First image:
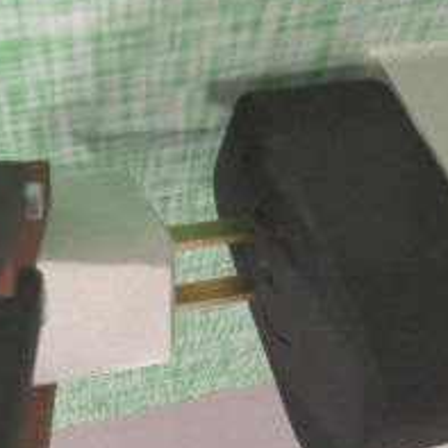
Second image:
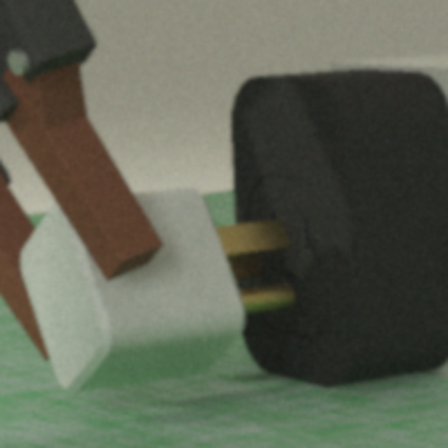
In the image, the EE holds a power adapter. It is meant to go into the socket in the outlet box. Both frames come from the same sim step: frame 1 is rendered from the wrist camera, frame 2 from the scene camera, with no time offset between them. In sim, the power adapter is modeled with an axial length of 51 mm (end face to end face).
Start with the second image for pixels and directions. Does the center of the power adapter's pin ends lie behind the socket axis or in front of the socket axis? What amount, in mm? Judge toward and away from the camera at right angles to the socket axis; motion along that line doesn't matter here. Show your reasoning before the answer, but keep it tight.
The second image: leading end at (281, 270), socket at (289, 255)
The first image: leading end at (240, 243), socket at (269, 242)
Let g be the gap along the axis, d the offset away from the second image's camera, and s the offset downward in the second image
s ≈ 2.8 mm
In the second image it looks 2.1 mm out along the axis: 0.84 g + 0.54 d = 2.1
In the first image it looks 5.6 mm out along the axis: 0.93 g - 0.31 d + 0.21 s = 5.6
Solving: g = 4.4 mm, d = -3.0 mm
Final answer: in front, 3.0 mm
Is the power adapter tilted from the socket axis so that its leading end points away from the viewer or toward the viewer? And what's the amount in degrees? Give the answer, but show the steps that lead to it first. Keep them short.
If it were straight, the power adapter would be seen about 57° from end-on
It's seen about 59° from end-on
Its back end leans 59 - 57 = 2° away from the viewer, so its leading end points toward the viewer
Final answer: toward, 2°
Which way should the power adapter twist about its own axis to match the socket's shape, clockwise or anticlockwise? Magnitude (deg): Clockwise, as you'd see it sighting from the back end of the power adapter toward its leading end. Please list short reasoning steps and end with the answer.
Across its leading end, its midline runs from (268, 236) to (294, 305)
Matched to the socket, that would run from (279, 231) to (282, 309)
So it's rolled about 34° anticlockwise
Final answer: clockwise, 34°
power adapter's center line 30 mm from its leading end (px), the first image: (92, 265)
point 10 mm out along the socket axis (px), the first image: (220, 250)
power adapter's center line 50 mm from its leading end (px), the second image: (62, 297)
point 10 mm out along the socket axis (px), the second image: (249, 261)
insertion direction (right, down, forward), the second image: [0.80, -0.13, 0.59]
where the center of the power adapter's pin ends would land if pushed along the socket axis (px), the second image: (298, 268)
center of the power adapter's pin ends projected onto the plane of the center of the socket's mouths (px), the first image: (261, 240)
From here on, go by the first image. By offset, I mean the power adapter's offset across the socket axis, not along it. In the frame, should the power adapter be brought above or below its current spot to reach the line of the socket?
Below
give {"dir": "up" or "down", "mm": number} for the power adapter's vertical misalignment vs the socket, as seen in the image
{"dir": "up", "mm": 0.7}
